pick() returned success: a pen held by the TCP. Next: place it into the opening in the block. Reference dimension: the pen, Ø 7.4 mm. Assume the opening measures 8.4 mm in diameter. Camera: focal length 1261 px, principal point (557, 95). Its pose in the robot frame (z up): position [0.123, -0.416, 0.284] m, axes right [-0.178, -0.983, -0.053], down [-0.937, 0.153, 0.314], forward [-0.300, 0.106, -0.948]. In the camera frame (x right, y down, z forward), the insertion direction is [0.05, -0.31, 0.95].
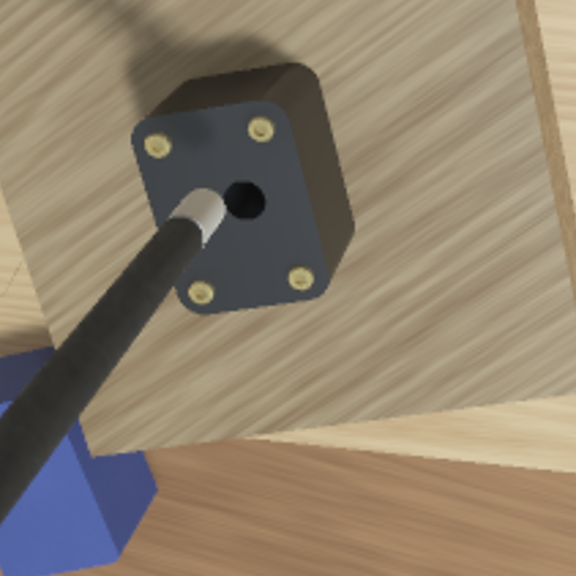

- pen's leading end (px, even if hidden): (205, 206)
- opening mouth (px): (244, 200)
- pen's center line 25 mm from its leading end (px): (162, 261)
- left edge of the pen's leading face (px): (190, 206)
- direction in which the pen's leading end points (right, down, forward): [0.00, -0.26, 0.97]
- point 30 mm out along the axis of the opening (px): (194, 268)
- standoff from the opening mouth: 23.1 mm
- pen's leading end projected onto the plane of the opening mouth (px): (243, 159)
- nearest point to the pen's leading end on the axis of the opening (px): (207, 251)
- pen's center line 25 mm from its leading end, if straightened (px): (155, 269)

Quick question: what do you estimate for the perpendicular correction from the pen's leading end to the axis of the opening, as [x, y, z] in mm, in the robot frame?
[-8.5, 2.0, 0.0]

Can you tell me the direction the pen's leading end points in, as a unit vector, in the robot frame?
[-0.05, 0.06, -1.00]

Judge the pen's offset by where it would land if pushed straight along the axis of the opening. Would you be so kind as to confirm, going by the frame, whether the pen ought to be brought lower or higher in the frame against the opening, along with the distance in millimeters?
Lower, 8.7 mm

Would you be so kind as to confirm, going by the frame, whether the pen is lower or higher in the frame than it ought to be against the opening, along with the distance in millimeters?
Higher, 8.7 mm

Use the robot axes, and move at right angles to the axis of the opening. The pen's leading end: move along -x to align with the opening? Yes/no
yes

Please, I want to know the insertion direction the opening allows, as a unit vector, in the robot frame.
[0.00, 0.00, -1.00]

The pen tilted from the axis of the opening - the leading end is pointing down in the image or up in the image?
down

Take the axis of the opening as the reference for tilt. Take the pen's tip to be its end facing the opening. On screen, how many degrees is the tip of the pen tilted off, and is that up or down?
3°, down
